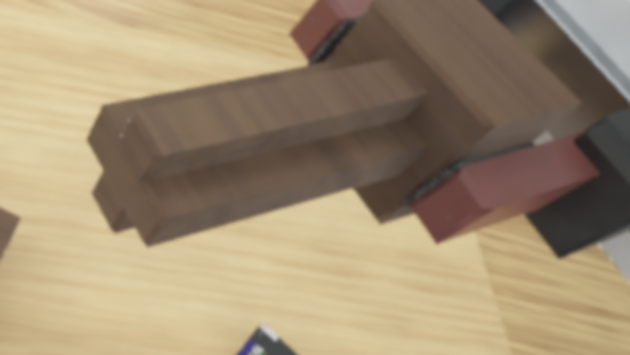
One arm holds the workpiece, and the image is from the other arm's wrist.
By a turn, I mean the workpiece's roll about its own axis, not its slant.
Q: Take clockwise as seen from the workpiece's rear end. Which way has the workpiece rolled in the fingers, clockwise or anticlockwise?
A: clockwise
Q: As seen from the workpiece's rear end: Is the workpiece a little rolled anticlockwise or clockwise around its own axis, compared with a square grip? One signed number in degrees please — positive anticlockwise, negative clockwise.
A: -4
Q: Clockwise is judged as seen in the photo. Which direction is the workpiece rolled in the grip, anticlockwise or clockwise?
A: anticlockwise
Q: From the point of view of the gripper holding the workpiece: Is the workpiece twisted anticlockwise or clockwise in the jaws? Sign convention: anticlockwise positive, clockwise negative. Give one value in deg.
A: -4
